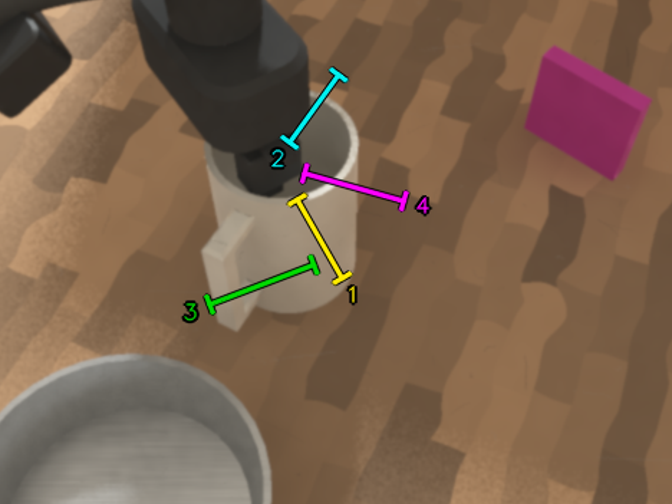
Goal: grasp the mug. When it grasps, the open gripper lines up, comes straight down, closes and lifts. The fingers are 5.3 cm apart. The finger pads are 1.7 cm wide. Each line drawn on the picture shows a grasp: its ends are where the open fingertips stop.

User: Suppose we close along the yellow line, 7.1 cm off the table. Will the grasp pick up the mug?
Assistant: Yes.
